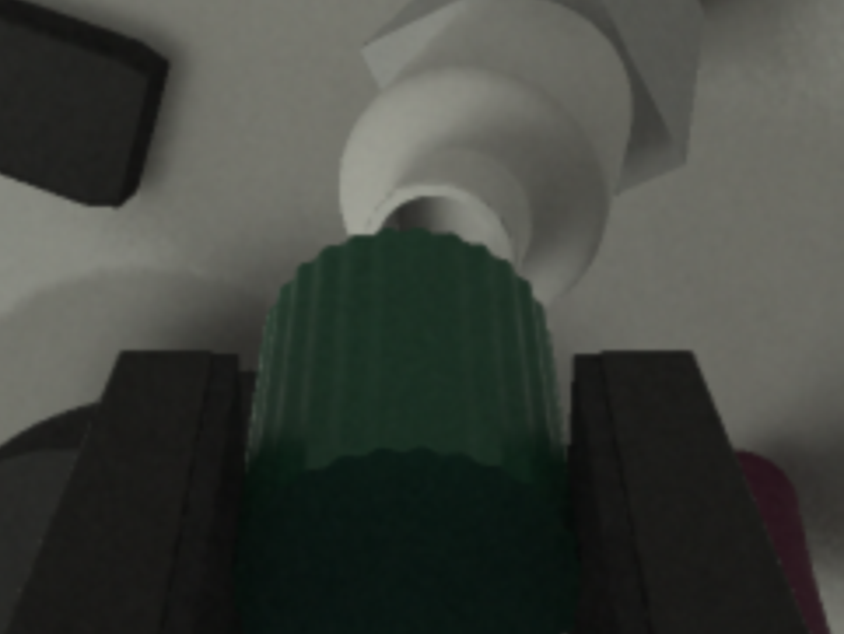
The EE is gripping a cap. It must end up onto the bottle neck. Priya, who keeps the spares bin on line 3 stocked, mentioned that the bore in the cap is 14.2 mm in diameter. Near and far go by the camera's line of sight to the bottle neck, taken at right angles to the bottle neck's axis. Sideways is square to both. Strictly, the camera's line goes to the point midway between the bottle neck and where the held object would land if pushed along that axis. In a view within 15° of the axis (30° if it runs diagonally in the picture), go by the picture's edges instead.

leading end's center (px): (406, 349)
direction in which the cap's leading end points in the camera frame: [0.00, -0.41, 0.91]
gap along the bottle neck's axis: 23 mm
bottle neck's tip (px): (437, 257)
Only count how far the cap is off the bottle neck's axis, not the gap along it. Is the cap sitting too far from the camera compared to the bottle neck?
No
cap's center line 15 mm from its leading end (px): (406, 513)
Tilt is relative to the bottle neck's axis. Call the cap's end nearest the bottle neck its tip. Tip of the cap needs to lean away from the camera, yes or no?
Yes
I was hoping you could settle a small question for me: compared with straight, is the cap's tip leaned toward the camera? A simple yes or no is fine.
Yes
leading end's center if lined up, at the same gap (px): (370, 381)
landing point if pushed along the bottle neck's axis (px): (468, 229)
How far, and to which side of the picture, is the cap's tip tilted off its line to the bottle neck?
17° to the left
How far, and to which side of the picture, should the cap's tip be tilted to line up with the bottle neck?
17° to the right
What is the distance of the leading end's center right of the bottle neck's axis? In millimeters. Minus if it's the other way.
1
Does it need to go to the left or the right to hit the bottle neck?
left
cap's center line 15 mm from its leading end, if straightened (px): (349, 460)
